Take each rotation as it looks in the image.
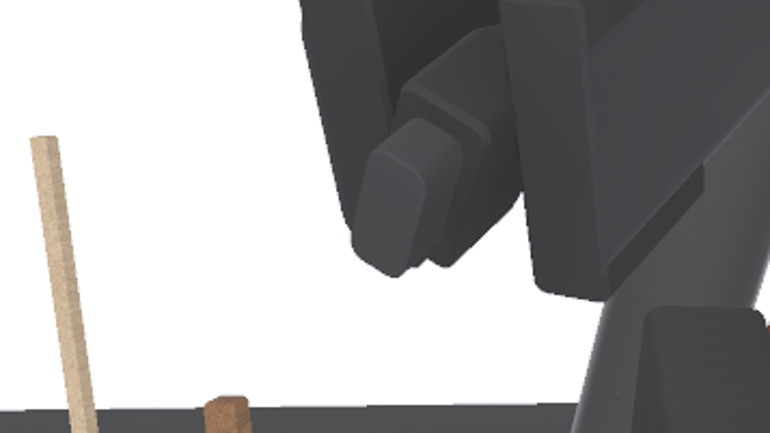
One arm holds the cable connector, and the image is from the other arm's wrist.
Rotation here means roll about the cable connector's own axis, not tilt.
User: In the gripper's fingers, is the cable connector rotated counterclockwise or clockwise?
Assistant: Clockwise
